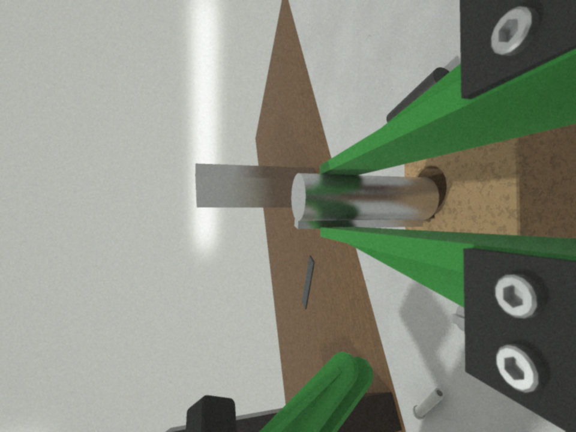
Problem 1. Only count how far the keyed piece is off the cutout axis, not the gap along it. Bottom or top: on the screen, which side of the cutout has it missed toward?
bottom
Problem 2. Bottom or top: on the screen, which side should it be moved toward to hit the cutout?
top
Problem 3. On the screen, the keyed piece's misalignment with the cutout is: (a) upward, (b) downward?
(b) downward
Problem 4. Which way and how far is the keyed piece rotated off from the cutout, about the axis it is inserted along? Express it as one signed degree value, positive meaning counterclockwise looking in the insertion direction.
-14°
